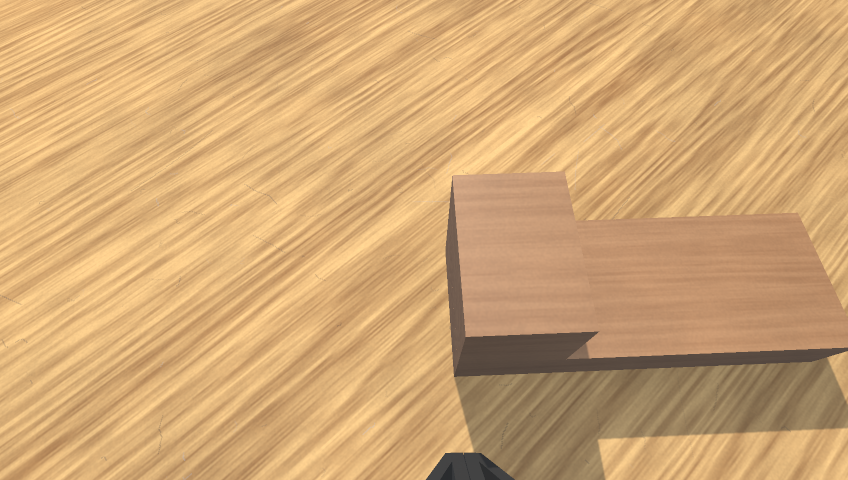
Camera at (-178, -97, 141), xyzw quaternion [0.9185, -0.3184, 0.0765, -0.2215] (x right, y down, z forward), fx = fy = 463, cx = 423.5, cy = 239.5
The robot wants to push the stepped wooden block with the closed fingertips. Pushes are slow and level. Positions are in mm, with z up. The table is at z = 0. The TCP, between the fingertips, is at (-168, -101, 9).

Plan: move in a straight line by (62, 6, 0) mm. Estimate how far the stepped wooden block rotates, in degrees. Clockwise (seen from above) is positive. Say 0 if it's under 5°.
0

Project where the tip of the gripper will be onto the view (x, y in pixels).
(608, 306)
